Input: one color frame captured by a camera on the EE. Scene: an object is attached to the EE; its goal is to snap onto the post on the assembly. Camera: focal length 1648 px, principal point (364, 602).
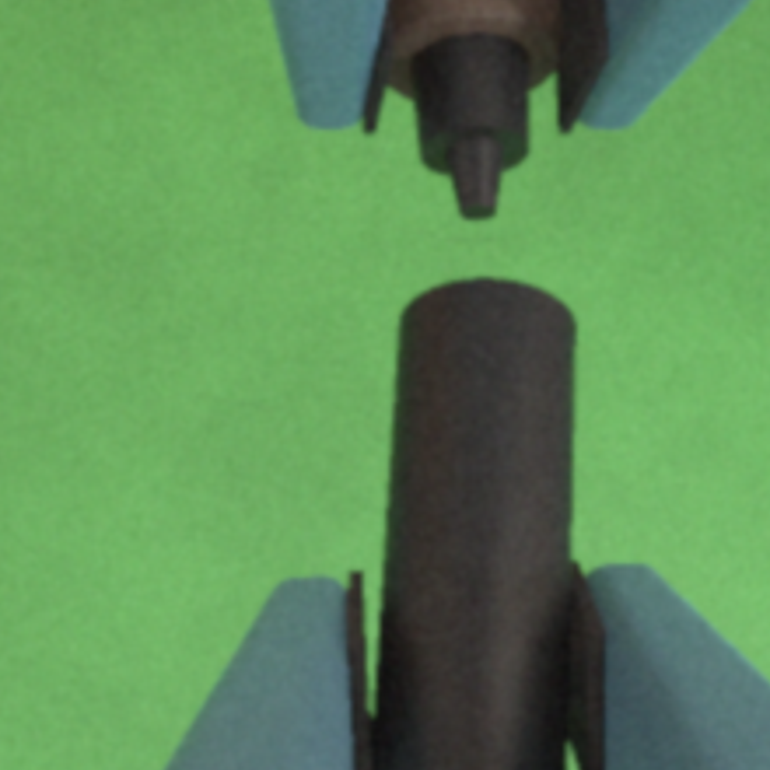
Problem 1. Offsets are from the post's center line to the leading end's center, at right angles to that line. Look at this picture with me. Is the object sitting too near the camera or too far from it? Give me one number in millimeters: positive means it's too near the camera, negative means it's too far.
+9 mm
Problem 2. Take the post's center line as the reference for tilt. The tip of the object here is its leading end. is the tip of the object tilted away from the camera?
yes
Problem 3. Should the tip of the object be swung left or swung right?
It should be swung left.
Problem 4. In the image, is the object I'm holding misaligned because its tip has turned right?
Yes
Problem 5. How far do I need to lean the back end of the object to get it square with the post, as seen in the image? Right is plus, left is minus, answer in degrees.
5°
